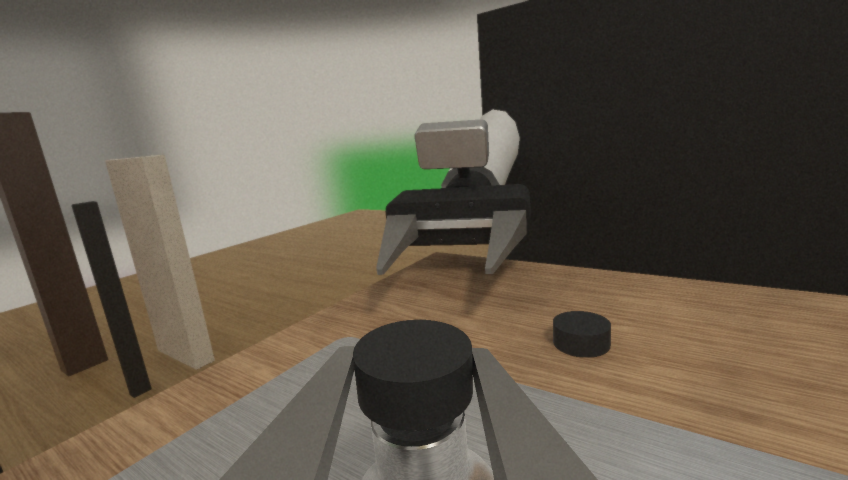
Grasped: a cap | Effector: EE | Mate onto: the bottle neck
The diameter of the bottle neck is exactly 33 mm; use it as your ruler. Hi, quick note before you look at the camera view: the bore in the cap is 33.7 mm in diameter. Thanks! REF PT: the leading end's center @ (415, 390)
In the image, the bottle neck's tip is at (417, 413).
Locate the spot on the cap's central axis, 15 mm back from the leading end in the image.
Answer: (412, 350)
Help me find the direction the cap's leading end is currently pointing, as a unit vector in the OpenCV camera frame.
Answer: [0.05, 0.96, 0.27]
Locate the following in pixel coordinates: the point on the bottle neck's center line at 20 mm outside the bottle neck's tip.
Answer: (411, 362)
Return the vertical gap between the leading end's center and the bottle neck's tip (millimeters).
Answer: 12.7 mm
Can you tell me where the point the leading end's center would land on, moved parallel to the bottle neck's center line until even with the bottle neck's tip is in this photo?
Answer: (419, 423)
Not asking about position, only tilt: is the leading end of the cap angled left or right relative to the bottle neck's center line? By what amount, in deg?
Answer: Left, 2 degrees
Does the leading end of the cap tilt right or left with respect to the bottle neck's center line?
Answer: Left
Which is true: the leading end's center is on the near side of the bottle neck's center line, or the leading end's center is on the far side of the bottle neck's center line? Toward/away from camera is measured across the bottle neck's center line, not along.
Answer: Near side
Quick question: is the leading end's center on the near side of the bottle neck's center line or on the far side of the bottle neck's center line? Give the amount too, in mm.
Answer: Near side, 5.3 mm
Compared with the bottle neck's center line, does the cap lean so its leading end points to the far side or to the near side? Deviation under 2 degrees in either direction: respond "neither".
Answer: neither
